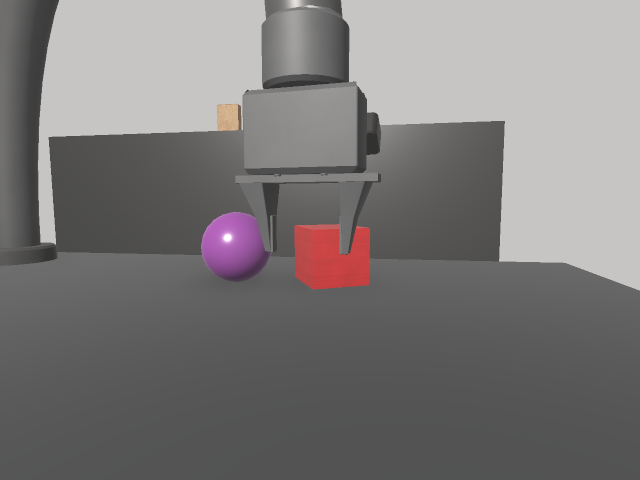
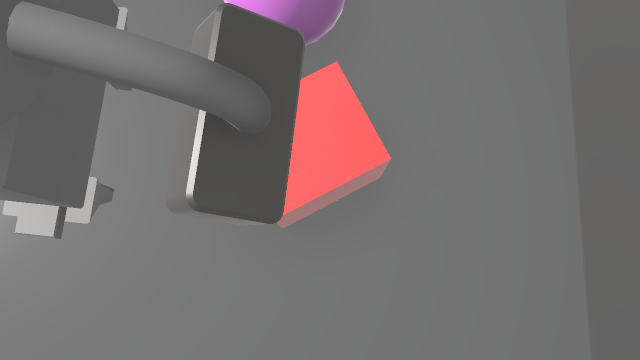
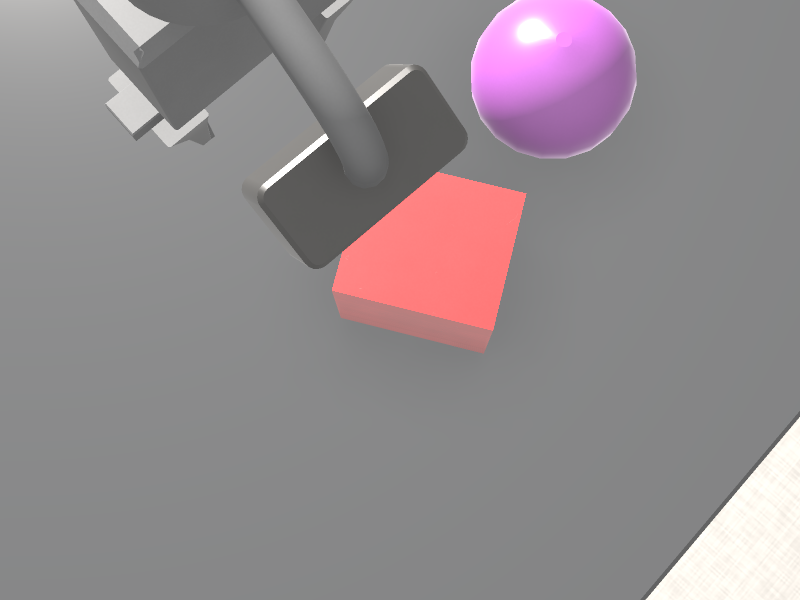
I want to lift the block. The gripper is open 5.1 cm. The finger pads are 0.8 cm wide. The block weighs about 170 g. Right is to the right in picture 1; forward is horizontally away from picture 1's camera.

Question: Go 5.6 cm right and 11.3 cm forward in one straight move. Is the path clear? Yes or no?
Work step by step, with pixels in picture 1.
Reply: Path of the gripper's tip: (307, 252) to (365, 237)
Height above the table: 4.0 cm to 4.0 cm
After 5.6 cm, a finger hits the block at (310, 229).
Answer: No
